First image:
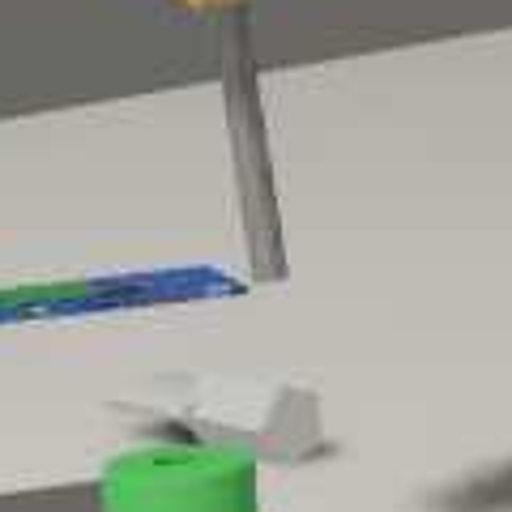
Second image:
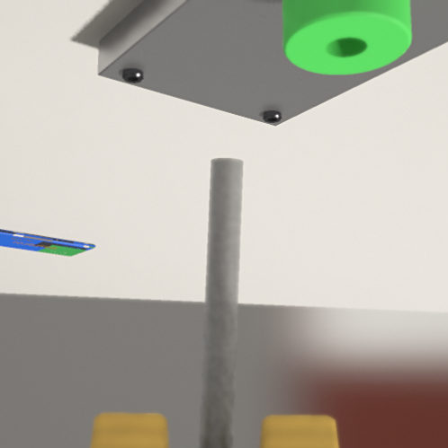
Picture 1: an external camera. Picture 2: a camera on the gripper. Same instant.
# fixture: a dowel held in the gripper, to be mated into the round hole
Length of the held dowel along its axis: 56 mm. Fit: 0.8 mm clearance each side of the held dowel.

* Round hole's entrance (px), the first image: [177, 460]
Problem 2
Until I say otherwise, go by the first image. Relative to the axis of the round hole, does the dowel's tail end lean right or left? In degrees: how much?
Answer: 6° left
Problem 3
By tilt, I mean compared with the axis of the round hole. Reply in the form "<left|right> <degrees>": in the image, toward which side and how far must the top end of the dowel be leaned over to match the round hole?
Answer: right 6
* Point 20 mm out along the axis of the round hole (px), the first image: [167, 301]
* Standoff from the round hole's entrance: 19.5 mm
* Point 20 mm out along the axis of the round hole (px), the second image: [350, 172]
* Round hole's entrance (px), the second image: [346, 47]
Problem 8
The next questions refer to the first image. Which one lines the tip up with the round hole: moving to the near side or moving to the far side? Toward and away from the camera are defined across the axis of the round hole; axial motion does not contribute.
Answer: Near side
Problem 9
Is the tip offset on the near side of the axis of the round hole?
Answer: No
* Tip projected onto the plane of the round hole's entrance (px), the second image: [228, 37]
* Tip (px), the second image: [227, 161]
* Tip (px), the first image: [270, 281]
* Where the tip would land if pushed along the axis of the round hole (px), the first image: [279, 432]
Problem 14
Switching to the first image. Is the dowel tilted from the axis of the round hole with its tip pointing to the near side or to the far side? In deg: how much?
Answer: 6° to the near side
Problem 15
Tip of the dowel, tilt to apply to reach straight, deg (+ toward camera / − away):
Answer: -6°
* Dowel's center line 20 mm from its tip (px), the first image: [245, 122]
